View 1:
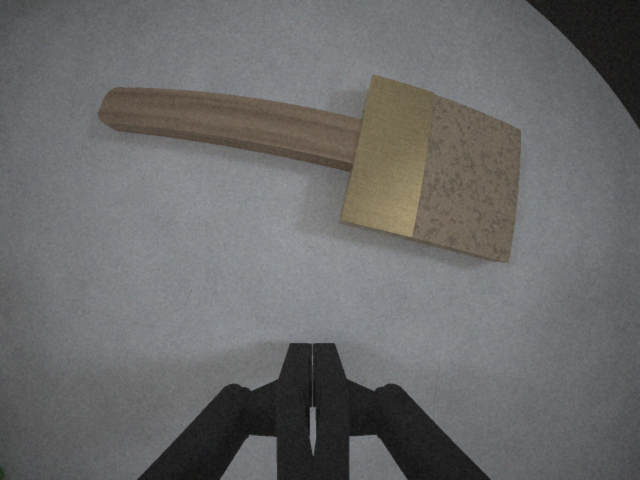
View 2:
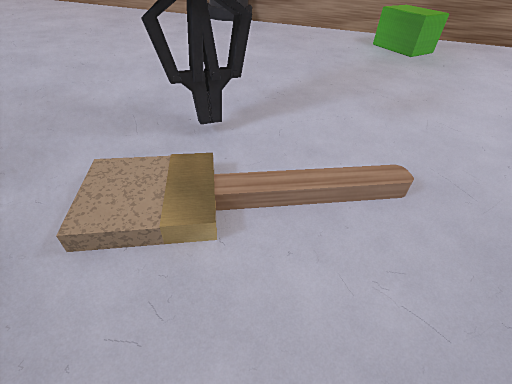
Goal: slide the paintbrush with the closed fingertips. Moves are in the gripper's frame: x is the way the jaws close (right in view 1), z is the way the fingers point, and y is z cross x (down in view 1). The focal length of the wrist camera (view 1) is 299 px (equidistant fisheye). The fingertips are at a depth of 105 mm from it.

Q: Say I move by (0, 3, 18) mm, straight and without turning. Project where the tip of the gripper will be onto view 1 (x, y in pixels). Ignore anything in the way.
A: (312, 341)

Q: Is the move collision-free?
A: No.
